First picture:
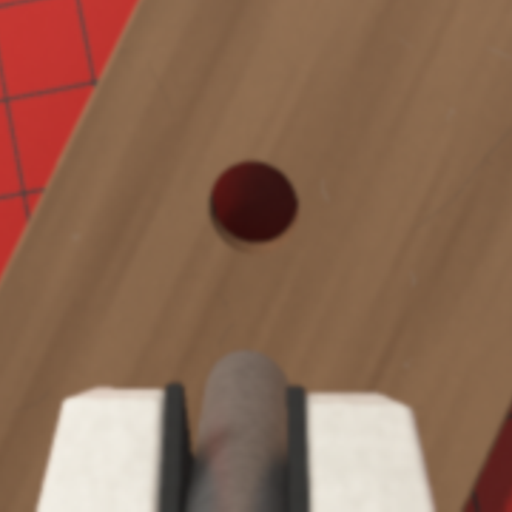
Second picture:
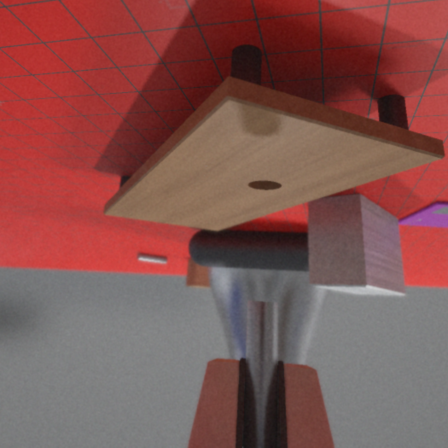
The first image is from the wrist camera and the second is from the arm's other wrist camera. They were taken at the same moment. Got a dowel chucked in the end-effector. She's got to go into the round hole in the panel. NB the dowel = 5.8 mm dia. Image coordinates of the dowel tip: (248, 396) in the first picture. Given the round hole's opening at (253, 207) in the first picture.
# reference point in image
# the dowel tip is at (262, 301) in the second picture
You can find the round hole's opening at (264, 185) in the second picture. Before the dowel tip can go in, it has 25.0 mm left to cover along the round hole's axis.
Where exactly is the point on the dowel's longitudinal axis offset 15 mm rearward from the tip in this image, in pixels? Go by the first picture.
(239, 501)
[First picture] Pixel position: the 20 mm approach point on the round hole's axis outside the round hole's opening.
(245, 278)
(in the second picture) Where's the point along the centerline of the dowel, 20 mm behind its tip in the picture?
(260, 425)
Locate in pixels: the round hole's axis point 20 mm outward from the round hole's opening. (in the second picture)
(262, 276)
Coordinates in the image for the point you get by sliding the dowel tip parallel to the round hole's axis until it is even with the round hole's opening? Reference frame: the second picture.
(265, 177)
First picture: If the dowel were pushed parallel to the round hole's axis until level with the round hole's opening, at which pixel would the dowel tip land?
(257, 281)
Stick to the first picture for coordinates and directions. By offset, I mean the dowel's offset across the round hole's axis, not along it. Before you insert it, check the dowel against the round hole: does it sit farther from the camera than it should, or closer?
Farther
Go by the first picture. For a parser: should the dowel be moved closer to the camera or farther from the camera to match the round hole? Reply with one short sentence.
It should be moved closer to the camera.
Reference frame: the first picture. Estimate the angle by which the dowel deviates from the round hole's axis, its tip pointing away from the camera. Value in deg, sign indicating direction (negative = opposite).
0
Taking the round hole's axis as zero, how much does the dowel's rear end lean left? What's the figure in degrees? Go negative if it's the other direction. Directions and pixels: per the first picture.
0
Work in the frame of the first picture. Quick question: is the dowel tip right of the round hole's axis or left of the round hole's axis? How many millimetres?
Right, 1.0 mm
